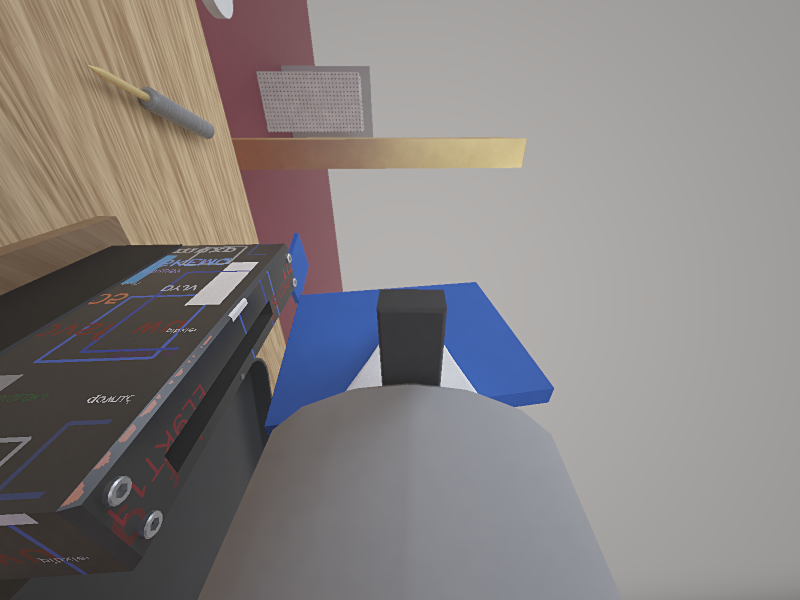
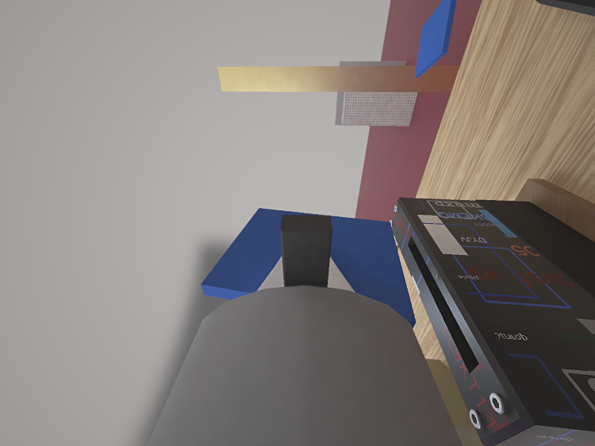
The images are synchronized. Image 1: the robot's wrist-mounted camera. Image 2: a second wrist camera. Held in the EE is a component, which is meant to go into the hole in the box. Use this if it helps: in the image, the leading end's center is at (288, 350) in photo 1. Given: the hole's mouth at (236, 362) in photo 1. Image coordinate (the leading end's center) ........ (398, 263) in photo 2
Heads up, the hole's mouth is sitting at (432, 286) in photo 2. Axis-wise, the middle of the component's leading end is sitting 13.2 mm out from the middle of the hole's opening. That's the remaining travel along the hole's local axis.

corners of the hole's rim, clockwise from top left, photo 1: (269, 300), (273, 314), (177, 473), (164, 455)
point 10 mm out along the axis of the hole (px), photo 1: (267, 361)
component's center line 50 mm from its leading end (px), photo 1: (426, 336)
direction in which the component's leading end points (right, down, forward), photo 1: [-0.99, 0.08, -0.14]
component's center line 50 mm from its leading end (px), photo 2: (295, 249)
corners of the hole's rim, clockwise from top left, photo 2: (411, 235), (479, 363), (469, 373), (407, 244)
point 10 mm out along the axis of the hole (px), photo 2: (409, 284)
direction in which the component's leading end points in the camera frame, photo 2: [0.98, 0.11, -0.16]
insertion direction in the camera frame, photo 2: [1.00, 0.05, -0.08]
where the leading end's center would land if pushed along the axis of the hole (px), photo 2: (427, 265)
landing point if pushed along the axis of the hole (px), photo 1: (250, 351)
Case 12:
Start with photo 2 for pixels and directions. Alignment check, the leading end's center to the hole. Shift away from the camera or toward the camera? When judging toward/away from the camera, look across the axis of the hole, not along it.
toward
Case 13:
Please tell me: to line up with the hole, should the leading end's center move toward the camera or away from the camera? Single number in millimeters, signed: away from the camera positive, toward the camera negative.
-4
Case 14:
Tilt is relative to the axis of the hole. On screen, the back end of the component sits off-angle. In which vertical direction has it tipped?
Up
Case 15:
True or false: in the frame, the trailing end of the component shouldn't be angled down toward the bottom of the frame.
False
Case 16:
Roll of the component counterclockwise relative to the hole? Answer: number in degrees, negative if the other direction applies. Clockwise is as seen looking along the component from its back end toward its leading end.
1
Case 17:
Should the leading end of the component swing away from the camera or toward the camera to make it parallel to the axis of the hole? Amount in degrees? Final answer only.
away, 4°
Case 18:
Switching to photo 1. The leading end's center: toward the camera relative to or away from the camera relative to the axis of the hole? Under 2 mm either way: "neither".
away
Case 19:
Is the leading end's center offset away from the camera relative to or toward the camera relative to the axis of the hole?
away
